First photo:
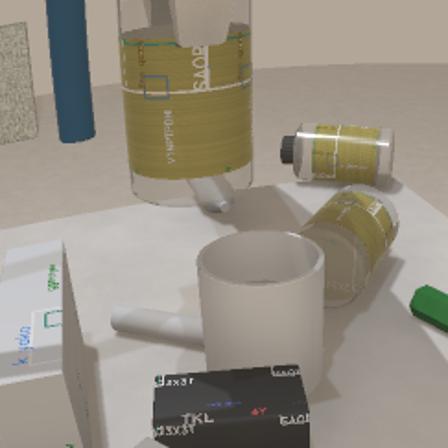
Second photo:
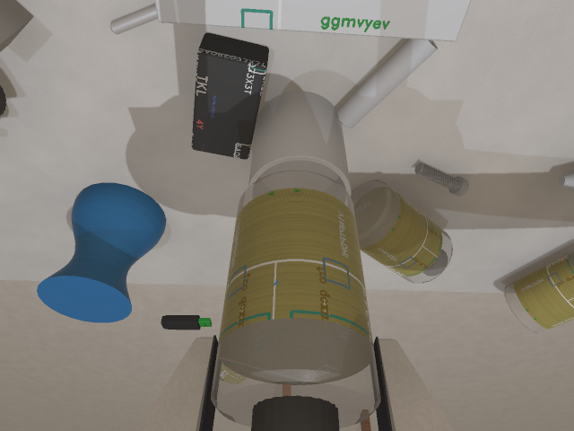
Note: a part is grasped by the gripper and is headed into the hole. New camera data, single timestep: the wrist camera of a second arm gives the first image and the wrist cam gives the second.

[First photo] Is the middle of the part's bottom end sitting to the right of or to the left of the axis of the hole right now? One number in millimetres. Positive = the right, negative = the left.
-25.5

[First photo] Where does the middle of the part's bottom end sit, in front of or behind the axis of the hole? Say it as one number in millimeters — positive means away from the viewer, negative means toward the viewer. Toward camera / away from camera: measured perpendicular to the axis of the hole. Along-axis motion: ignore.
-8.7
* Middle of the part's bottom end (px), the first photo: [192, 186]
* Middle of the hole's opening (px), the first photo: [260, 255]
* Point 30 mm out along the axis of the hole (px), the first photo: [258, 188]
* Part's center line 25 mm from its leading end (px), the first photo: [188, 123]
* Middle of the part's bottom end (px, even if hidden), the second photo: [295, 211]
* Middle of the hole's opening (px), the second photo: [299, 197]
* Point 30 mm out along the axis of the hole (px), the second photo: [299, 242]
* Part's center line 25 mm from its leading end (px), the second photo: [295, 261]
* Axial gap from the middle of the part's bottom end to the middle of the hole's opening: 35.7 mm
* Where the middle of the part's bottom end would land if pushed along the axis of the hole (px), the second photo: [295, 155]
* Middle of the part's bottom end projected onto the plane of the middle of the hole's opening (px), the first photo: [198, 269]
